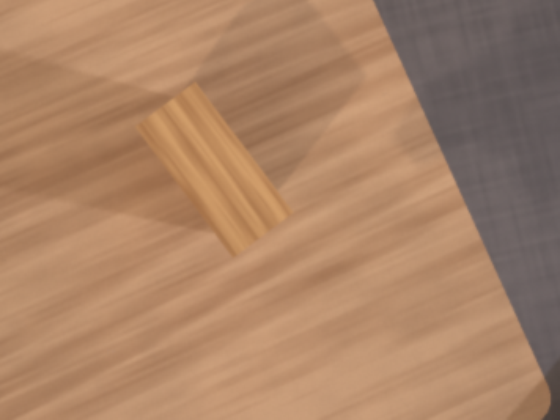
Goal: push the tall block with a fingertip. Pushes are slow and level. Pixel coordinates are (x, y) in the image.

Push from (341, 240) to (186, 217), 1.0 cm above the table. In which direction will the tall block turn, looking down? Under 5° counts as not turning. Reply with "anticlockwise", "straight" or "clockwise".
clockwise
